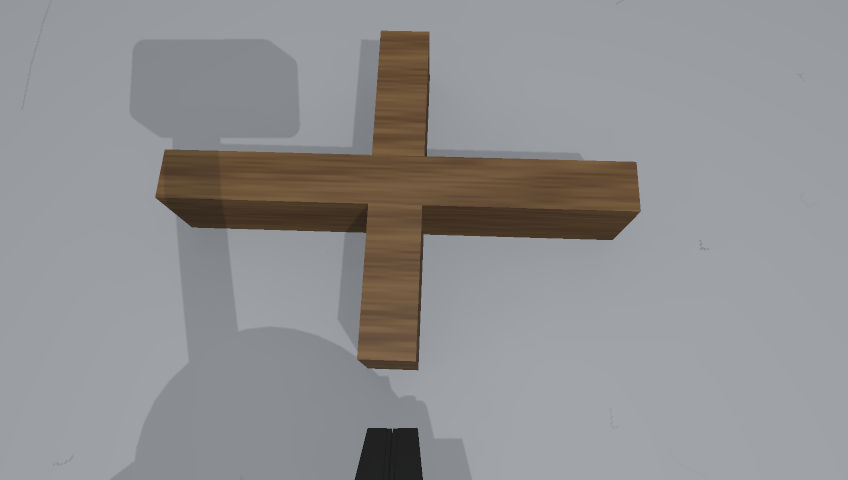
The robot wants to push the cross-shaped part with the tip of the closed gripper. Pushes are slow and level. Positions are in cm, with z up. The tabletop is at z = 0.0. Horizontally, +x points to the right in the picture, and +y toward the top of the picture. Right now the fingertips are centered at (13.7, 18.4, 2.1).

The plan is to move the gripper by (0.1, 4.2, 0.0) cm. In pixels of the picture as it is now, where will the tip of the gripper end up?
(398, 279)

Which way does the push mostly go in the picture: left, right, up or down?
up

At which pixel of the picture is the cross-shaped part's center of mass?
(399, 196)

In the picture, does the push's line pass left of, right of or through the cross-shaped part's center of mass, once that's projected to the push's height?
Through it

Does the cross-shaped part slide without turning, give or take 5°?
Yes.

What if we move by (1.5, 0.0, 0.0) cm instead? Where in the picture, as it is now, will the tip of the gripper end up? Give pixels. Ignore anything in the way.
(453, 444)
